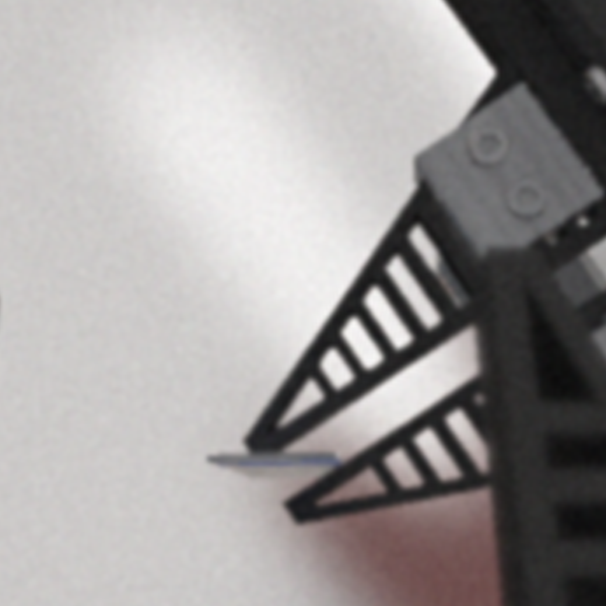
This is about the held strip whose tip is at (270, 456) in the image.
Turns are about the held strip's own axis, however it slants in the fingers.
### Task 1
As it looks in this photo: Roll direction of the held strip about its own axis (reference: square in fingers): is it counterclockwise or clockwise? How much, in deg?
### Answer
clockwise, 32 degrees
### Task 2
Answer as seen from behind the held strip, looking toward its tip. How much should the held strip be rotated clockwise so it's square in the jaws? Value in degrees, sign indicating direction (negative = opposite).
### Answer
32
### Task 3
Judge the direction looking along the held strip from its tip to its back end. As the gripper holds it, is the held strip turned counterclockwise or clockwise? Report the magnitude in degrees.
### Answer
clockwise, 32 degrees
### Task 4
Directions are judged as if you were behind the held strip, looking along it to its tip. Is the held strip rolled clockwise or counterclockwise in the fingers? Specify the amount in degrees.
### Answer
counterclockwise, 32 degrees
